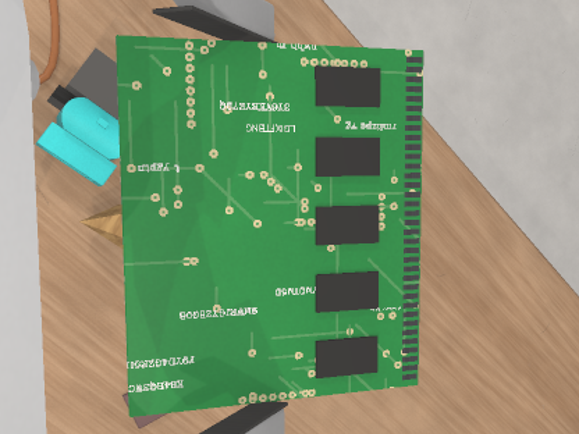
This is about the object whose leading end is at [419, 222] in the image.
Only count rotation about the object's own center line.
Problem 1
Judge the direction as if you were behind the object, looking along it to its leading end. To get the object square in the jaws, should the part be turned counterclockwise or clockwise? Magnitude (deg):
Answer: counterclockwise, 5°
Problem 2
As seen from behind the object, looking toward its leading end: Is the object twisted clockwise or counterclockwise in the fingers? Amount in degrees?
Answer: clockwise, 5°
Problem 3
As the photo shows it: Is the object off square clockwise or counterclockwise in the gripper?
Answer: clockwise
